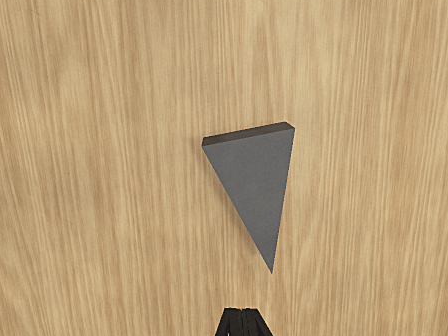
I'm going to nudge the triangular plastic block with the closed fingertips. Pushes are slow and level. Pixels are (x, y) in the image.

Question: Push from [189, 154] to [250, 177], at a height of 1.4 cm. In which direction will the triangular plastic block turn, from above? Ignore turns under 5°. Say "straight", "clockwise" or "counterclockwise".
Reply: clockwise
